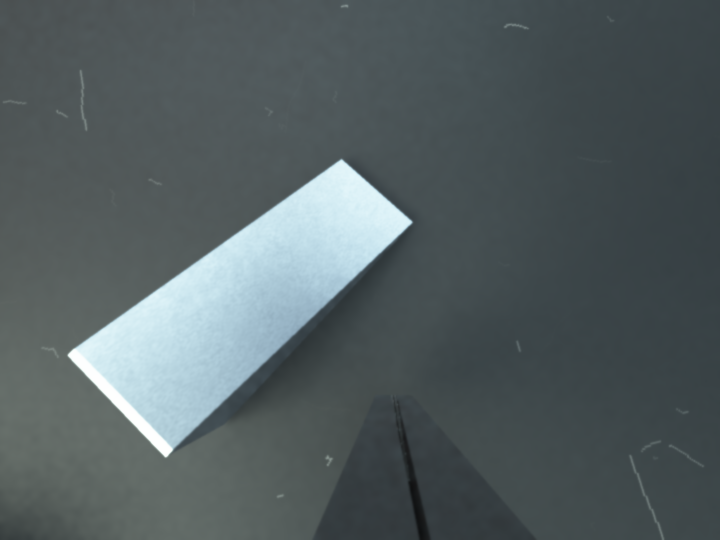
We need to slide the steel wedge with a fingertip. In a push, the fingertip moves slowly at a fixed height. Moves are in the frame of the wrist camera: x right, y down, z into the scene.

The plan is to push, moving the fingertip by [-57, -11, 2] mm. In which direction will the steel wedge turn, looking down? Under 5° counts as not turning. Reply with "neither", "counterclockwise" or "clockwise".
clockwise
